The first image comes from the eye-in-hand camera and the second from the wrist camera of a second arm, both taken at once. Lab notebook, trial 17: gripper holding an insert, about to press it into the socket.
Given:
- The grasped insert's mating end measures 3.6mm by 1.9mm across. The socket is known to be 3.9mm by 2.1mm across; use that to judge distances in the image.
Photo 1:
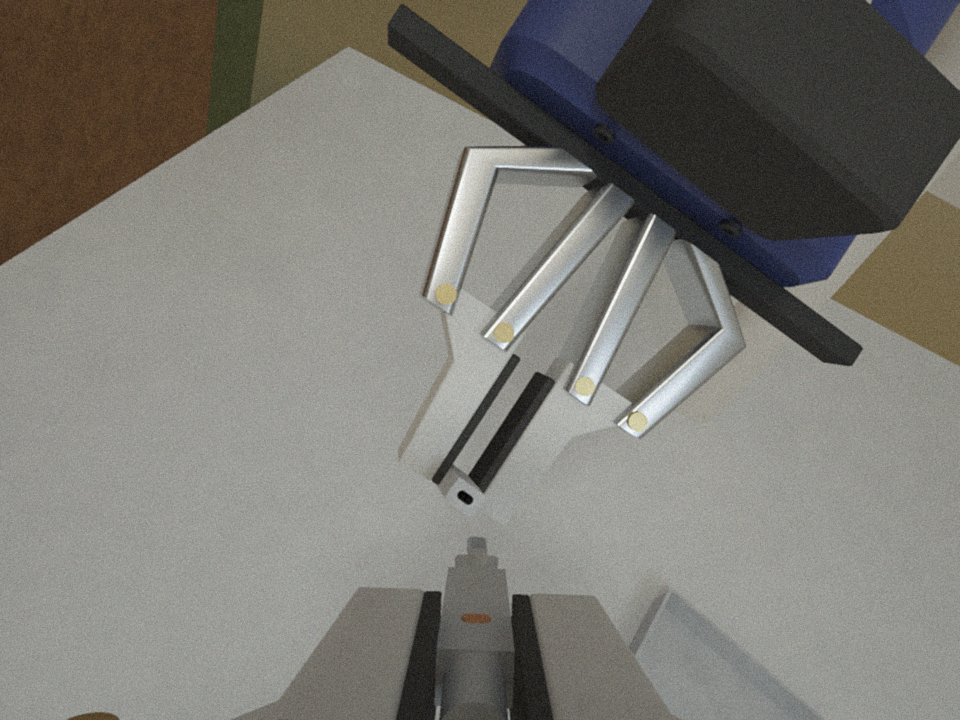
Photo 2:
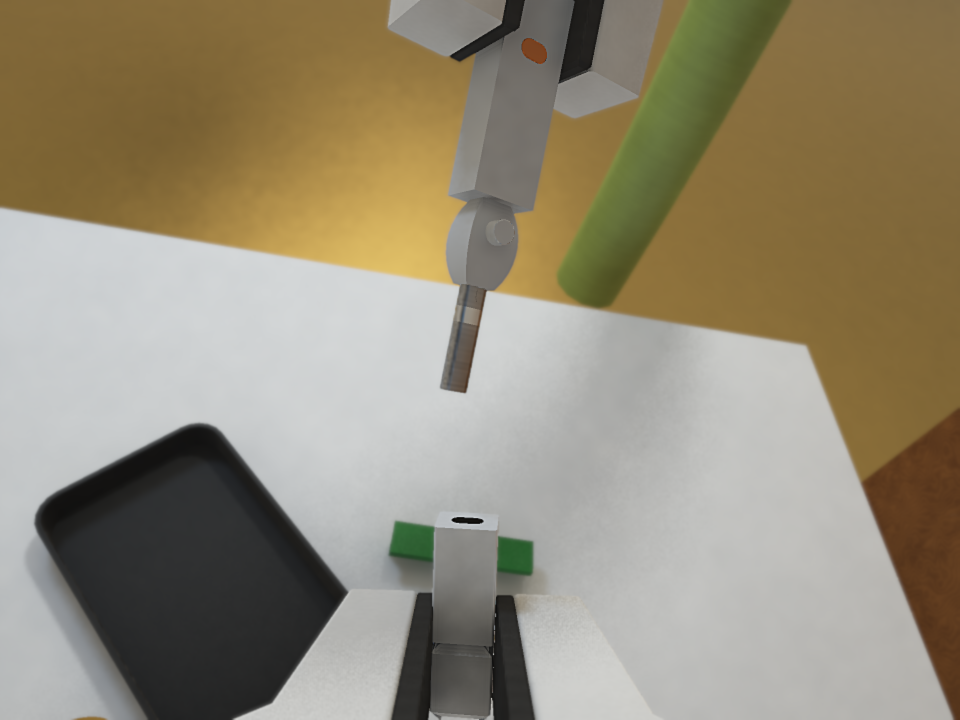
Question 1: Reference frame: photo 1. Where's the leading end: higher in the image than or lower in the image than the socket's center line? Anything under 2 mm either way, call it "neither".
lower

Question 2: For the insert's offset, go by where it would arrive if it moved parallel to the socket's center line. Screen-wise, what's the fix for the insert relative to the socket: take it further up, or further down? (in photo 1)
Take it further up on the screen.

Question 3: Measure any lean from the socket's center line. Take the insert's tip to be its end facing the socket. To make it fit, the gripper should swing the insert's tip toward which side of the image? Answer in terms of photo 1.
Left

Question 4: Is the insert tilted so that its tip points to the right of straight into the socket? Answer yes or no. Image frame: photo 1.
yes

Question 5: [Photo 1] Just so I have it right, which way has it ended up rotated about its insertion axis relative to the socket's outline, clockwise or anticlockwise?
Anticlockwise

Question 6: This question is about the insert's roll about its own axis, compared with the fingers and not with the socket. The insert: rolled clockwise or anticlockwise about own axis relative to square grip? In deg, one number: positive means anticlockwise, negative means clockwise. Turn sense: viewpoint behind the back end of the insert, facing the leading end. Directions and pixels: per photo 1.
0
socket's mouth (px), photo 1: (465,497)
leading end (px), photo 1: (476,541)
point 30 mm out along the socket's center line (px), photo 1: (496,540)
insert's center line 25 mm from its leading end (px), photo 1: (475,593)
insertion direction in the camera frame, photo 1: [-0.19, -0.03, 0.98]
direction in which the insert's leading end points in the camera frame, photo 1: [0.00, -0.03, 1.00]
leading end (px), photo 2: (453,391)
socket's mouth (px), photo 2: (467,520)
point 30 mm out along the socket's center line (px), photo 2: (475,264)
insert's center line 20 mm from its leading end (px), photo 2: (484,230)
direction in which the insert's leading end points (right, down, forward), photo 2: [-0.19, 0.98, 0.00]
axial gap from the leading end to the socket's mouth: 15 mm
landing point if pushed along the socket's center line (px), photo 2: (449,508)
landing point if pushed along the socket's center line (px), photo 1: (463,520)

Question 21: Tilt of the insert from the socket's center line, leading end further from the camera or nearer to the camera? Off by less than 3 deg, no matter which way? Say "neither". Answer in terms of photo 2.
nearer

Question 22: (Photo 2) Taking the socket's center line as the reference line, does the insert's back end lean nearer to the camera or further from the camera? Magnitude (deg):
6 deg further

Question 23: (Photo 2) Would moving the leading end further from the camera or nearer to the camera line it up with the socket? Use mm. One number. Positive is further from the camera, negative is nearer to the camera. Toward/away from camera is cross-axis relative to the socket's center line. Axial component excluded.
-4

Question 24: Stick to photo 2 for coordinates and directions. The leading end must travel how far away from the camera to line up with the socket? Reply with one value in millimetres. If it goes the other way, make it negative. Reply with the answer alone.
-4
